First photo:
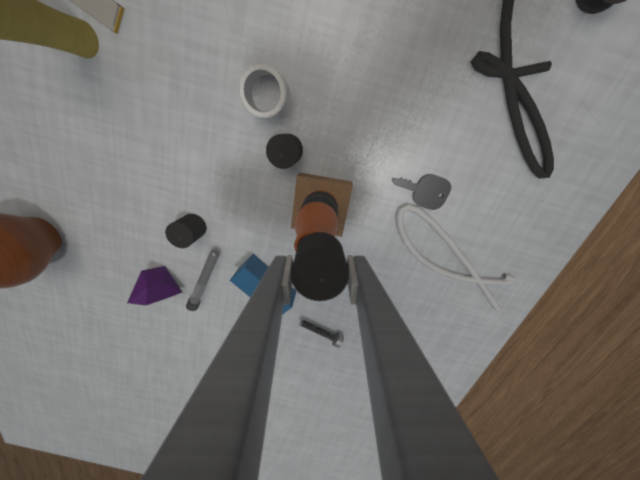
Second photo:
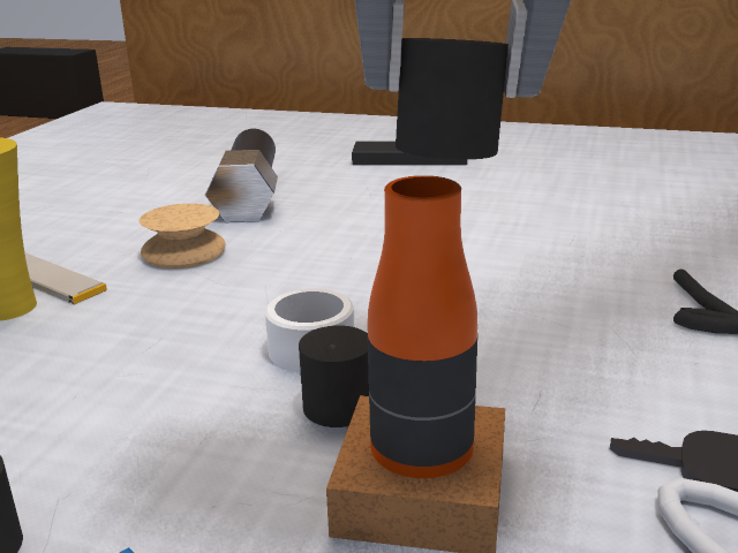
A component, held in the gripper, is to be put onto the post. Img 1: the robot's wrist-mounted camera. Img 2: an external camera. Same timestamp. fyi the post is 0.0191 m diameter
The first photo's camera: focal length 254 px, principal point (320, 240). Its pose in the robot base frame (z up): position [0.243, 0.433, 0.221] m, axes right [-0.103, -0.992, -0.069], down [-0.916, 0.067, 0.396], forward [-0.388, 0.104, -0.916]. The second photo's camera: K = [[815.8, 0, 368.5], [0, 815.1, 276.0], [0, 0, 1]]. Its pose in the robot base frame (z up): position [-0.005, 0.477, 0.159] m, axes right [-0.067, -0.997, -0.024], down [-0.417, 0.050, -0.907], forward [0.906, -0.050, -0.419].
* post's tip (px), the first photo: (310, 247)
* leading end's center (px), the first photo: (319, 254)
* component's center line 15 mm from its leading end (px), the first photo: (319, 265)
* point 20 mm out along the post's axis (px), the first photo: (306, 264)
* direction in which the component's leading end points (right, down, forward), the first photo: [0.00, -0.29, 0.96]
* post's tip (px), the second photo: (422, 186)
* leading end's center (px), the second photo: (446, 150)
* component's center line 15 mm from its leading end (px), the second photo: (451, 87)
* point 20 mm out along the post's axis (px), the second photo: (423, 106)
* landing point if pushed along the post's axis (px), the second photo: (445, 186)
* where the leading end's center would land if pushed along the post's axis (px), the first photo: (321, 247)
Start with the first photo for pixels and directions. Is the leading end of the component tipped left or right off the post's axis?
left
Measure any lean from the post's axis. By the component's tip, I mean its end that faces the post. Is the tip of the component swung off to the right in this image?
No.
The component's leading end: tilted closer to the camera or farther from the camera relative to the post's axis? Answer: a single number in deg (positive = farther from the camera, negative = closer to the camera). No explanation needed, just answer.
7
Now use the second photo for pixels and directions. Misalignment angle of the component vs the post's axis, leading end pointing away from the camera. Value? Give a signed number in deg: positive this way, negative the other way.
-7
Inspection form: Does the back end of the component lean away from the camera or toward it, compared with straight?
The back end leans 7° away from the camera.
